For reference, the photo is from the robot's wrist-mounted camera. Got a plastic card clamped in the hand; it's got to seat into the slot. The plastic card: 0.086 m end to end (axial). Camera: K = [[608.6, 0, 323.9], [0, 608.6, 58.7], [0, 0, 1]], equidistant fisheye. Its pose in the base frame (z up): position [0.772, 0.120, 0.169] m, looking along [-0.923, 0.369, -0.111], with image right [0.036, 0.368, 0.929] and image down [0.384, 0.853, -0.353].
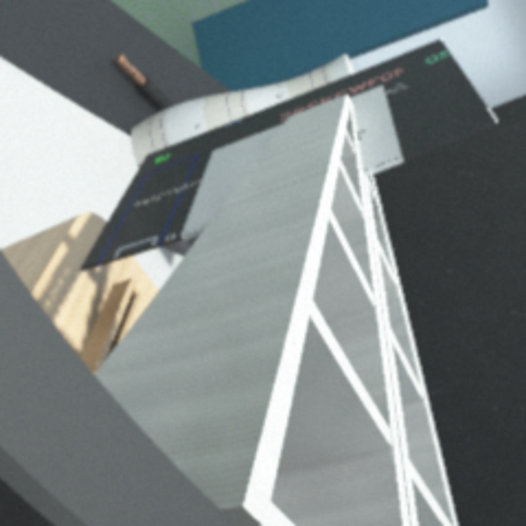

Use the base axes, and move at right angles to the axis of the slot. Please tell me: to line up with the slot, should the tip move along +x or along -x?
+x
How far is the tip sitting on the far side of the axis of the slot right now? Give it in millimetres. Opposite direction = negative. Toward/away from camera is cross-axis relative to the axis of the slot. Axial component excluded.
25.8
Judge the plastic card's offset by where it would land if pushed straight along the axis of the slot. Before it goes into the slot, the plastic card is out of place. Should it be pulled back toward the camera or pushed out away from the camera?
Pulled back
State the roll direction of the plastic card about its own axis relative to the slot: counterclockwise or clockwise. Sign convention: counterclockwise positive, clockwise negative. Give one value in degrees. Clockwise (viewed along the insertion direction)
-1
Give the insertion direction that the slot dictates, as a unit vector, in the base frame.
[0.01, 0.08, -1.00]
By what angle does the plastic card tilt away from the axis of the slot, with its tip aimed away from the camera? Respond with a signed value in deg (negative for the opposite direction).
-2
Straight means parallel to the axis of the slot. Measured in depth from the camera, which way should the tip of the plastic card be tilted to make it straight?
Away from the camera
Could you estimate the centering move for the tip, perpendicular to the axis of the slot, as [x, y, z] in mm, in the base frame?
[40.3, 14.1, 1.5]
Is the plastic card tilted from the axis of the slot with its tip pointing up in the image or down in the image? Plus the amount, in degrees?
3° up
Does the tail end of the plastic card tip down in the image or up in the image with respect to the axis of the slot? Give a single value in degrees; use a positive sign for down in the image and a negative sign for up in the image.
3
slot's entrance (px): (105, 373)
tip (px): (118, 204)
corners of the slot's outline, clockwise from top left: (134, 290), (138, 295), (70, 480), (64, 475)
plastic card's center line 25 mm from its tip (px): (207, 172)
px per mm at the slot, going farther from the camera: 3.0
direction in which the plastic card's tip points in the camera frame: [-0.92, 0.37, 0.11]
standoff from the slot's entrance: 2.8 mm
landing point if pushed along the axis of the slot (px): (109, 208)
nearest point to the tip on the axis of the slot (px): (115, 370)
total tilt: 4°
